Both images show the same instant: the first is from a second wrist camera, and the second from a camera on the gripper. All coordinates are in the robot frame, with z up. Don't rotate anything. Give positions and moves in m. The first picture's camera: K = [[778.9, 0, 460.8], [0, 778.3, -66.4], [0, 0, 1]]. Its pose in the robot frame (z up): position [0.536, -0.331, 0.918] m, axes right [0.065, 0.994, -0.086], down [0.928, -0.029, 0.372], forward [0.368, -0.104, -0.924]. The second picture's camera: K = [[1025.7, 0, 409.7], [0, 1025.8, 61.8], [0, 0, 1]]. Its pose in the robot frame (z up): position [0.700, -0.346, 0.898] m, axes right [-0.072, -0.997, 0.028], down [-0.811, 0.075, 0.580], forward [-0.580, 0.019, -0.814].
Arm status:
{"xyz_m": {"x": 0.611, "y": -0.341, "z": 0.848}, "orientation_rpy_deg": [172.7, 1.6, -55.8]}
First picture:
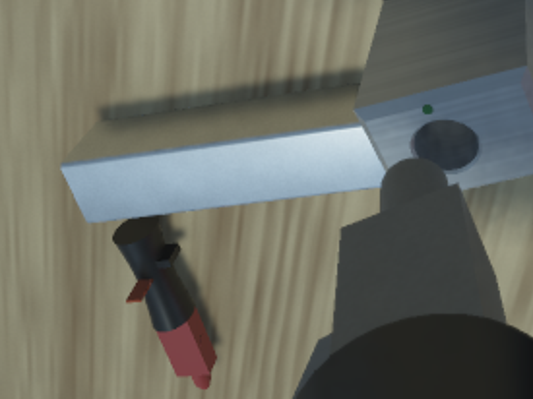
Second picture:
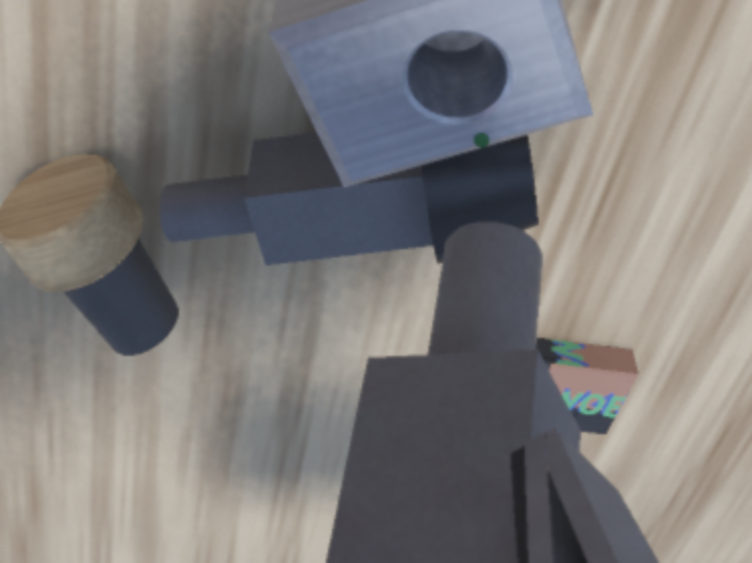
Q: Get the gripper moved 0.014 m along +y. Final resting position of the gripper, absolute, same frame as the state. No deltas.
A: {"x": 0.611, "y": -0.327, "z": 0.848}
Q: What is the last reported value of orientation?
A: [172.7, 1.6, -55.8]
